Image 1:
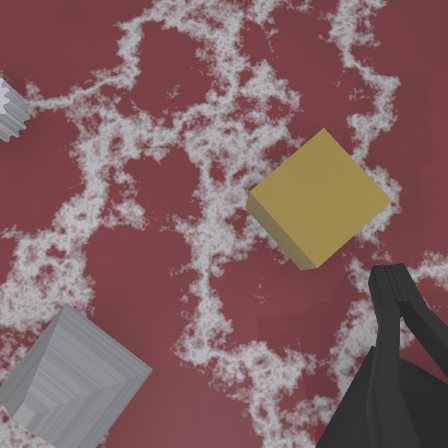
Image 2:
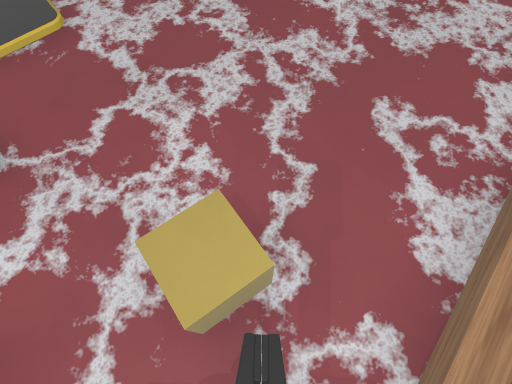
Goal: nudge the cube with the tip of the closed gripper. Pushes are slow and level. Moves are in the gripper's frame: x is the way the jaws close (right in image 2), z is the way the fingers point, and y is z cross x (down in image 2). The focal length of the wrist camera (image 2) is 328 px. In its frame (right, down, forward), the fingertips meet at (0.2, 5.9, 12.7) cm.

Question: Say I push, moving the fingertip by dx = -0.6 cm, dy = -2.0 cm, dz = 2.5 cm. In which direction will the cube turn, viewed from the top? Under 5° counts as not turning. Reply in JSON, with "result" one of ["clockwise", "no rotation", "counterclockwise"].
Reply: {"result": "counterclockwise"}

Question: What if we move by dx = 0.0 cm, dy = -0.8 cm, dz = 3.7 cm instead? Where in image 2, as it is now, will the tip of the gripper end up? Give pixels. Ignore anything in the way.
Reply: (263, 267)

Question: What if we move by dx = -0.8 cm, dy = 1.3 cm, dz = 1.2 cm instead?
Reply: (242, 340)

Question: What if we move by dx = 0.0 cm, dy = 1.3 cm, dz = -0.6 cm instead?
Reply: (261, 381)
